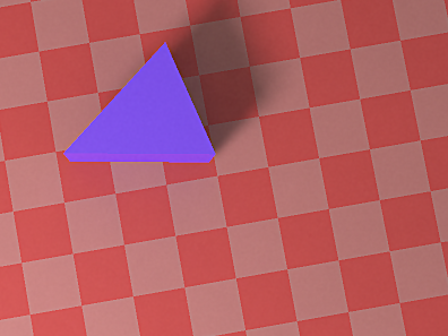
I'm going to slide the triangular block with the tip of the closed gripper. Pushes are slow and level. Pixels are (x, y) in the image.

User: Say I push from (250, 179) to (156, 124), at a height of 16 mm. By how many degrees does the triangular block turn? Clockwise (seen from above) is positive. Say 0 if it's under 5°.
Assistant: 0
